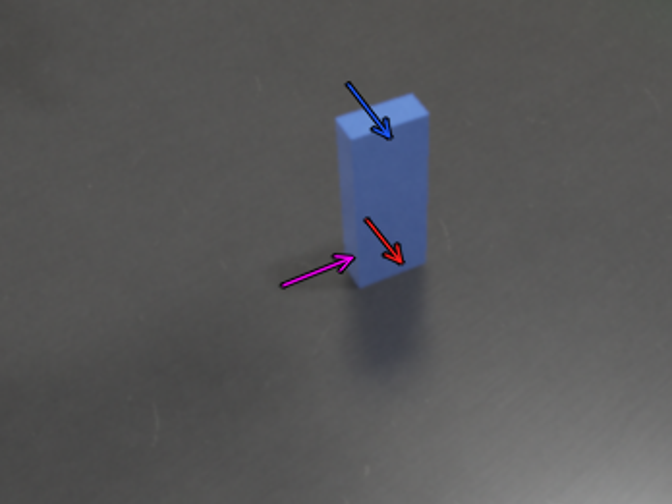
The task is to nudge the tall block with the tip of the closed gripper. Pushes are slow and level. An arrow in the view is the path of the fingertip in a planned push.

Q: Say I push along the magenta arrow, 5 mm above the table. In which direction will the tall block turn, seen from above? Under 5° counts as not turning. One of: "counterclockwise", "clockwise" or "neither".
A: clockwise
